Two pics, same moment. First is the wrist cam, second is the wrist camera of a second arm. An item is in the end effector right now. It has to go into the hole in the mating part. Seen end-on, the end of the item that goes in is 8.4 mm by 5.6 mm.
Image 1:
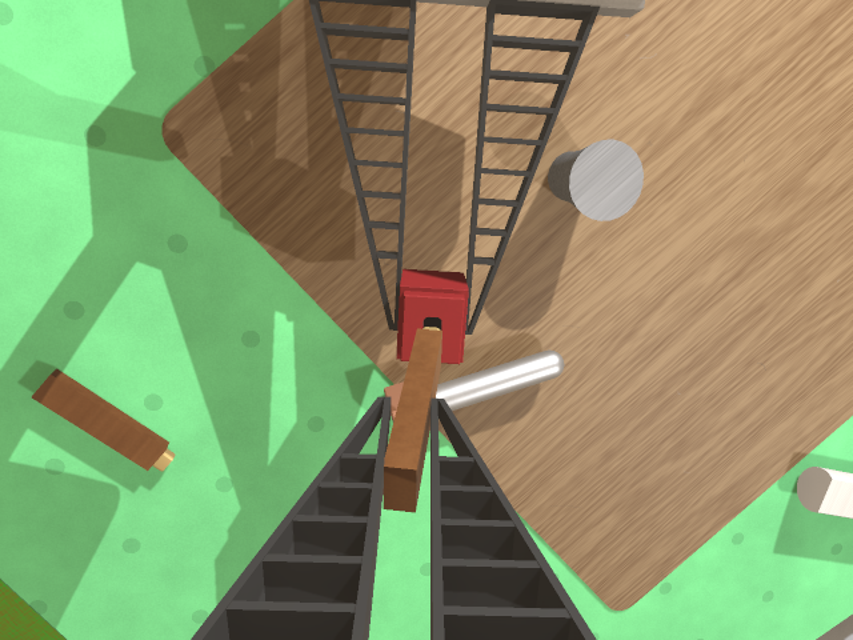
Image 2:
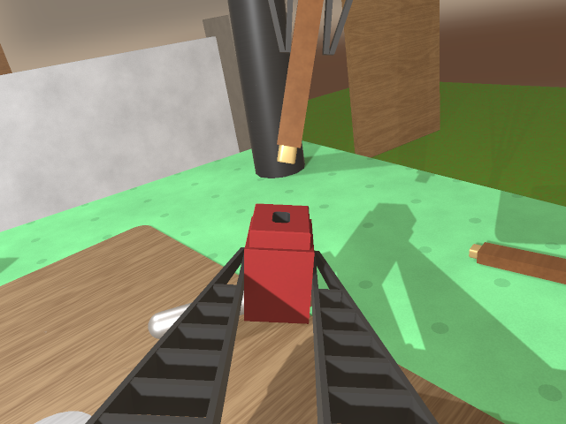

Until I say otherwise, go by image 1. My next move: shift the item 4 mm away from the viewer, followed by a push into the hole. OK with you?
No. Swing the item's tail end 7 deg to the right and 15 deg toward the viewer, pivoting on its tip. Then make that move, and guide it straight in.
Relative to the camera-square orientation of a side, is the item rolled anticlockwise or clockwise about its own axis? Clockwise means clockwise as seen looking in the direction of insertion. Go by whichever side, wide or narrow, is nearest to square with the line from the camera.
Anticlockwise
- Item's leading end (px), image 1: (431, 338)
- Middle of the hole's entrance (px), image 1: (432, 330)
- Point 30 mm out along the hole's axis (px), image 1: (433, 361)
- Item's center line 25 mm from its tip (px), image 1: (420, 391)
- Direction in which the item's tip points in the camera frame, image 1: [0.11, -0.50, 0.86]
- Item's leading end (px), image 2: (285, 162)
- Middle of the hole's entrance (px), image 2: (281, 217)
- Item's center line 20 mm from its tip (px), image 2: (295, 97)
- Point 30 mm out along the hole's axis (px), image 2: (284, 130)
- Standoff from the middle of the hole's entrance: 21 mm
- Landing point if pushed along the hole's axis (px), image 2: (283, 221)
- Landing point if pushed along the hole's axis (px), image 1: (430, 319)
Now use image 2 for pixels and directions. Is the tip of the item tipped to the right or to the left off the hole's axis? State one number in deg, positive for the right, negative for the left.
-6
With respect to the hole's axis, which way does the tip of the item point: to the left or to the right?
Left
